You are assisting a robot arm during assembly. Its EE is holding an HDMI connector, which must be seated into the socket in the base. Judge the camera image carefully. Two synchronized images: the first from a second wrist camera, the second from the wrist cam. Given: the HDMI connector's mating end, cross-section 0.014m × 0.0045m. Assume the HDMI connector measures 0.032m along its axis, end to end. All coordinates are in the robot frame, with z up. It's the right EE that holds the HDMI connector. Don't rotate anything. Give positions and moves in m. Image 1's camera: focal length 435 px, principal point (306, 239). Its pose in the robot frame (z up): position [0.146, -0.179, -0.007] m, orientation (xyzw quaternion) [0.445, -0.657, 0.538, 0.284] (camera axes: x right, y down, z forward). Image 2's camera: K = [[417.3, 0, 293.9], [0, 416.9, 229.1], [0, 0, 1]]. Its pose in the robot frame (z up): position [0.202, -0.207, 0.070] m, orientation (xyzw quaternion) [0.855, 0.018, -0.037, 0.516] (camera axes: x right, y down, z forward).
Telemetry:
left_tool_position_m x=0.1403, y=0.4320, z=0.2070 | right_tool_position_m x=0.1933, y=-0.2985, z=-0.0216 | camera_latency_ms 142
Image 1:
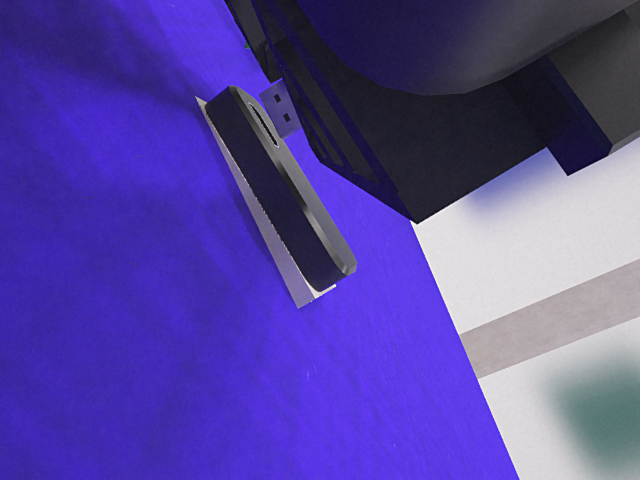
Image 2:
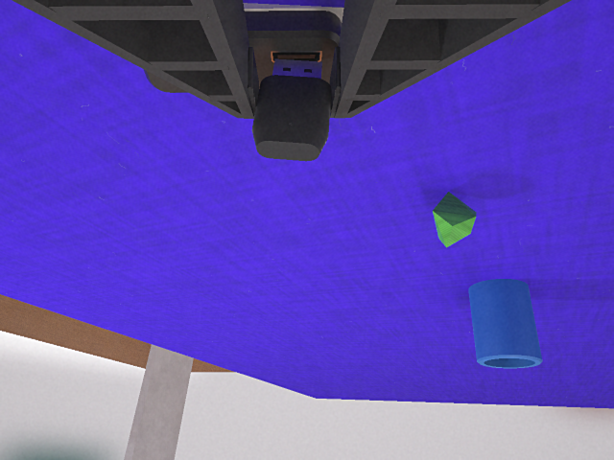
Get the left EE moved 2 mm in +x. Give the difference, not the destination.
x=0.0020, y=0.0000, z=0.0000
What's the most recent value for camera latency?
142 ms
